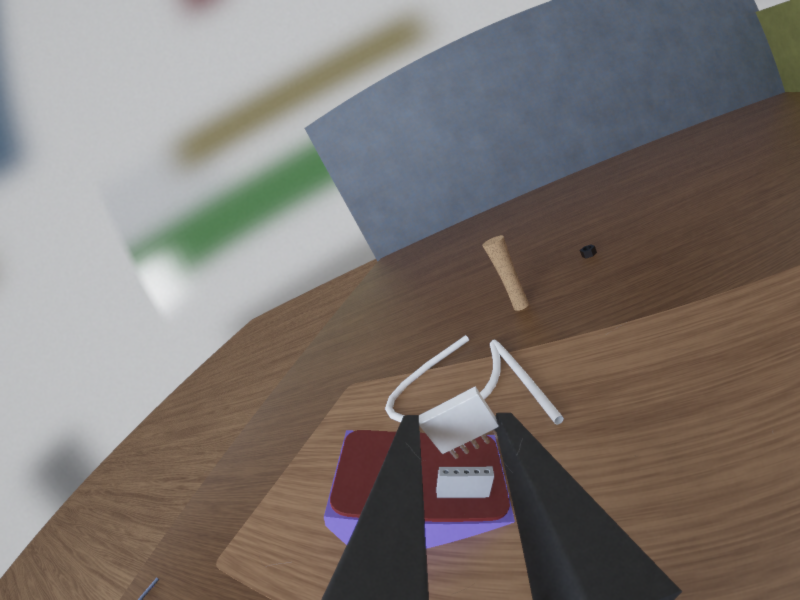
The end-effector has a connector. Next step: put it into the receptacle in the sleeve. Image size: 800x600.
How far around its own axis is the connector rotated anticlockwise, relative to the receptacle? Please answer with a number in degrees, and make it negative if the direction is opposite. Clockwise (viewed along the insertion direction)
+2
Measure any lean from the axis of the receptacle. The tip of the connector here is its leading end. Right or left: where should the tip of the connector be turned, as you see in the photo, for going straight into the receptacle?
left
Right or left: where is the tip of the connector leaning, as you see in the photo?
right
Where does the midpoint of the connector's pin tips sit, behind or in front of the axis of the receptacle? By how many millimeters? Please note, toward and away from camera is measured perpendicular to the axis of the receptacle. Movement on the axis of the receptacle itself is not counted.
in front, 10 mm
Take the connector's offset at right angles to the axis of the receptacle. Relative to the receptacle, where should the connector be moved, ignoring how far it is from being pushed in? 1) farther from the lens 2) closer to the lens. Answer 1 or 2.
1
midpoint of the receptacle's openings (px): x=466, y=471
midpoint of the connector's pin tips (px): x=477, y=447
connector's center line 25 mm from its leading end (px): x=449, y=409
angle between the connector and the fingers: 90°
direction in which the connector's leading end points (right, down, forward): [0.53, 0.80, 0.26]
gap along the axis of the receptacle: 26 mm
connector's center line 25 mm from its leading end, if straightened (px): x=485, y=400
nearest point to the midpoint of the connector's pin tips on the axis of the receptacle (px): x=473, y=432
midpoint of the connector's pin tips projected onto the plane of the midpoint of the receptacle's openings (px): x=469, y=486
